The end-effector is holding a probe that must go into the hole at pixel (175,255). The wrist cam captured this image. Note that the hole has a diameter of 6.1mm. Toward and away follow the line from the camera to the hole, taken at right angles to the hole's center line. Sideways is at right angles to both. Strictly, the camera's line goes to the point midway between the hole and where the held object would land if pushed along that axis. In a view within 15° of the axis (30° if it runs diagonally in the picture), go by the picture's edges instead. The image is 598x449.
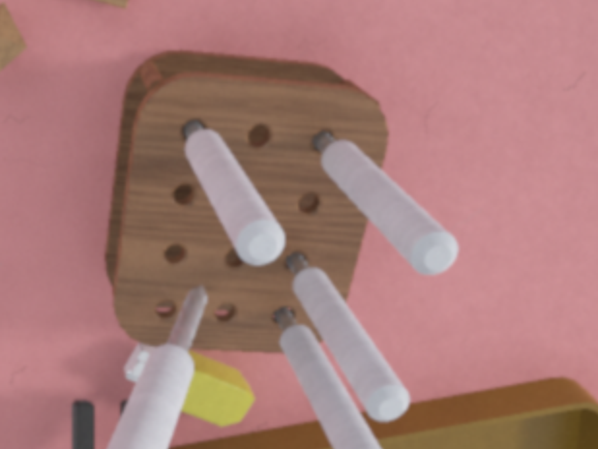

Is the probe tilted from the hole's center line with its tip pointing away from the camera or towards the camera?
Away
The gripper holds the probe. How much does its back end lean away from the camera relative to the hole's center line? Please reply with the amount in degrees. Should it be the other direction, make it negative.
-10
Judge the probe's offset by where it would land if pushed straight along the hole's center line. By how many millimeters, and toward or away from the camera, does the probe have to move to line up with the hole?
10 mm away from the camera.
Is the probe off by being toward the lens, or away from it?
Toward the lens, 10 mm.
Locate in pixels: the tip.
(201, 286)
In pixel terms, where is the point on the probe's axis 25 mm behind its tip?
(183, 331)
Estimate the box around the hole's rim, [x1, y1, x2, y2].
[164, 245, 185, 264]
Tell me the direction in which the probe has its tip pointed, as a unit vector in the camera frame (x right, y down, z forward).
[0.25, -0.44, 0.86]
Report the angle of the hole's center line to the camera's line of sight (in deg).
26
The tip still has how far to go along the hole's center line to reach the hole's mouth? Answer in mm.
41 mm
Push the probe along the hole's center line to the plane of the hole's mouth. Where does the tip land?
(174, 220)
